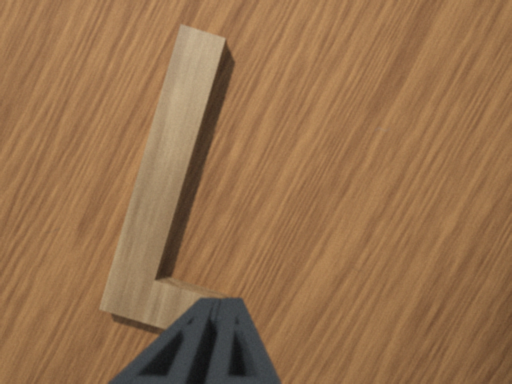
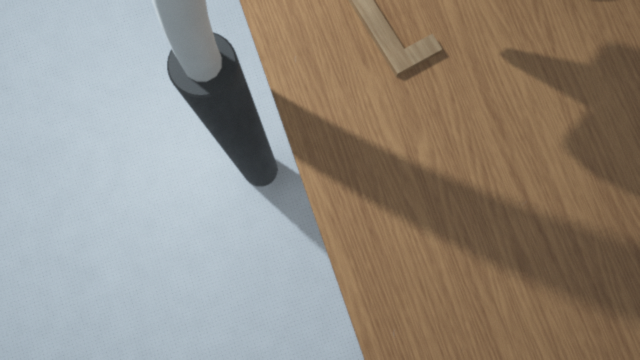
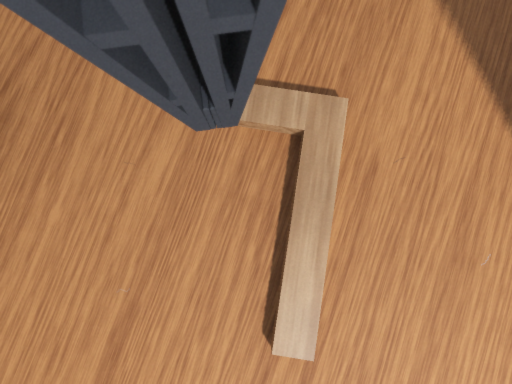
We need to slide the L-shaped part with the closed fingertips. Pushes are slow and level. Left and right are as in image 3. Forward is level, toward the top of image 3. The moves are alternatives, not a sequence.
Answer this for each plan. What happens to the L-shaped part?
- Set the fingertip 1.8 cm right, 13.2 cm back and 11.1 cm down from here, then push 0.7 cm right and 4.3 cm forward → It slides along with almost no turn.
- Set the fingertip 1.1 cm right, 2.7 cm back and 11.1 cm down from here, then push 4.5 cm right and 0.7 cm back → It slides, and turns counterclockwise by about 20° (seen from above).
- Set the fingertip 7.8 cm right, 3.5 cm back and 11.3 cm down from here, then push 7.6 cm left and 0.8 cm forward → It slides, and turns clockwise by about 40° (seen from above).
